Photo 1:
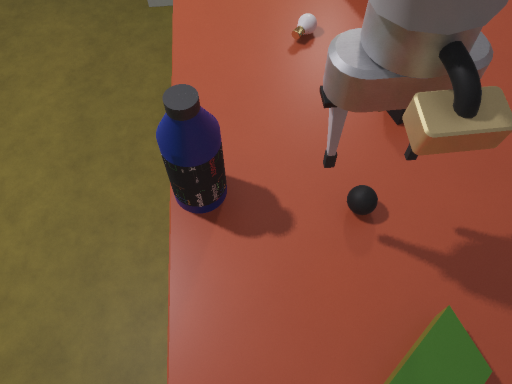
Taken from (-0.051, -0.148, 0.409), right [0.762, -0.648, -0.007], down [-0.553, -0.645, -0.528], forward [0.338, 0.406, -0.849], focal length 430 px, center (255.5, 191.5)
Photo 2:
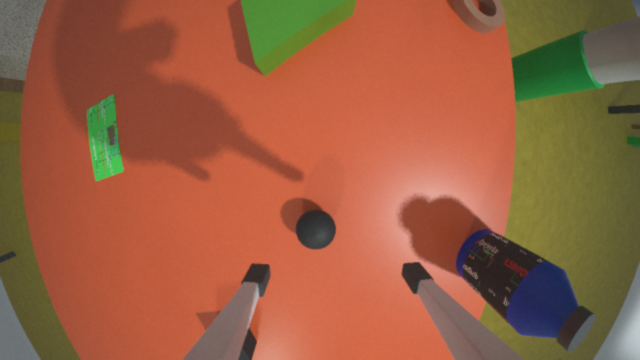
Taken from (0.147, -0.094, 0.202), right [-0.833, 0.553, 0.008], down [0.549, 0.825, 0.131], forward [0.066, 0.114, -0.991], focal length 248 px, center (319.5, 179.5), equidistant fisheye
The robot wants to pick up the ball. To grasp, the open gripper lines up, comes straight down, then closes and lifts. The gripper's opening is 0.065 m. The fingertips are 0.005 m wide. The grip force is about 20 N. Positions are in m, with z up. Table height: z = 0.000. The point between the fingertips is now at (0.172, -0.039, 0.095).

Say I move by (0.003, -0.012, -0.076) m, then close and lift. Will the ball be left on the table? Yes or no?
Yes
